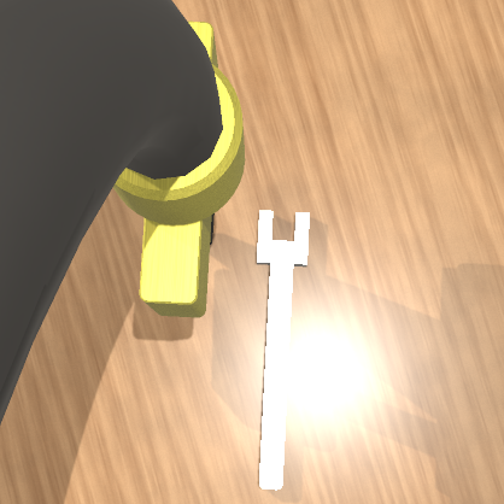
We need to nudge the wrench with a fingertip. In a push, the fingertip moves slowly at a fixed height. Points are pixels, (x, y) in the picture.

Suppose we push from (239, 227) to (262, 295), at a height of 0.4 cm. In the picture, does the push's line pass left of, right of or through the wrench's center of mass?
Through it

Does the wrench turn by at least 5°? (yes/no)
no
